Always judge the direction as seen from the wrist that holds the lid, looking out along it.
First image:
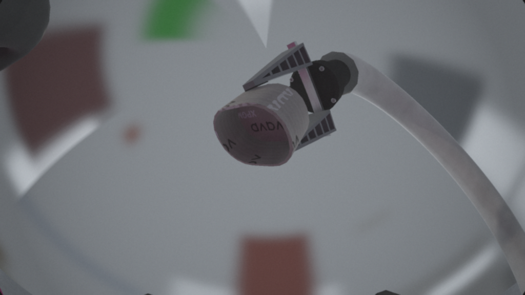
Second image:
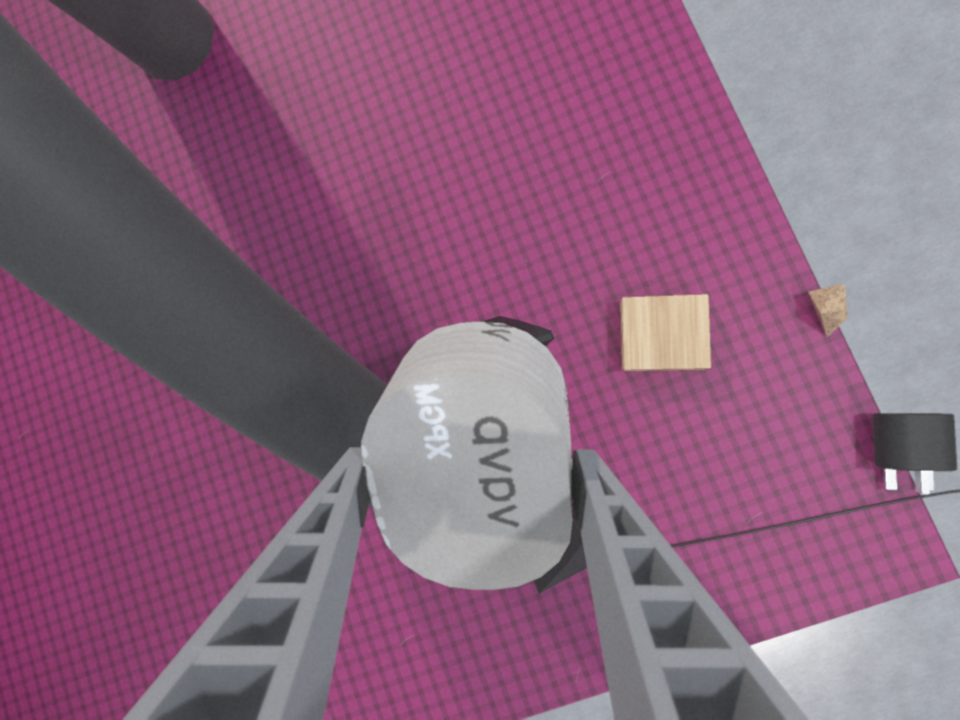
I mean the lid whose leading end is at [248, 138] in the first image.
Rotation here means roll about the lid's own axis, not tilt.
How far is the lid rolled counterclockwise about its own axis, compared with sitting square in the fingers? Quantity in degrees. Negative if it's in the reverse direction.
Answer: 8
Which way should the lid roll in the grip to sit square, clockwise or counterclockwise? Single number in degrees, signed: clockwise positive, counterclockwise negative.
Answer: 8
